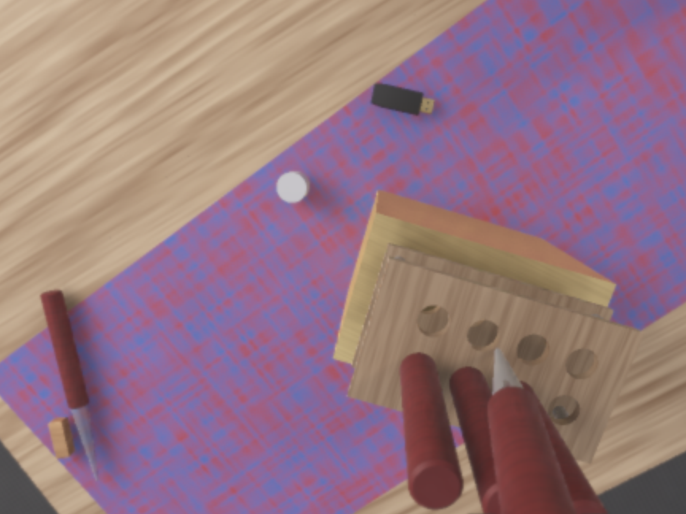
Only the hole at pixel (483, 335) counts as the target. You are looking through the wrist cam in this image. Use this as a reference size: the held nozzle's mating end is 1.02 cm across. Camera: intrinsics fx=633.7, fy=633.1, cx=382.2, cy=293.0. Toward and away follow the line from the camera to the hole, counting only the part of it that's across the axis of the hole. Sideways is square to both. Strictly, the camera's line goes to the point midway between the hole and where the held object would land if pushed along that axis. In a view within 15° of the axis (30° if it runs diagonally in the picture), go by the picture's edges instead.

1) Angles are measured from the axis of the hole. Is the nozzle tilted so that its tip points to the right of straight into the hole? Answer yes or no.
yes
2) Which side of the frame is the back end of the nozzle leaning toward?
Left
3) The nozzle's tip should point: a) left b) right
a
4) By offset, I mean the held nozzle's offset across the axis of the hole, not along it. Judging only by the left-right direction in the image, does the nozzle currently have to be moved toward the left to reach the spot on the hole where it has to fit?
Yes
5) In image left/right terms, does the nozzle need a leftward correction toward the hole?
Yes
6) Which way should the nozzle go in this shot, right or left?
It should go left.
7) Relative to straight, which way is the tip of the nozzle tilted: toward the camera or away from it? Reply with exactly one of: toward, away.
away
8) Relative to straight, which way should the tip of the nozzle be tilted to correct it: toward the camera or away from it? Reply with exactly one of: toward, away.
toward
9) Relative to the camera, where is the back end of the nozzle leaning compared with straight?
Toward the camera
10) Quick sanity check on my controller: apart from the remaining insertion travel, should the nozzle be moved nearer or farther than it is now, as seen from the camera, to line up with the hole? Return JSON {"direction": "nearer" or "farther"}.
{"direction": "nearer"}
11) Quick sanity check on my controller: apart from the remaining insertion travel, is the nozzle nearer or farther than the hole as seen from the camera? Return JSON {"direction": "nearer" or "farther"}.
{"direction": "farther"}
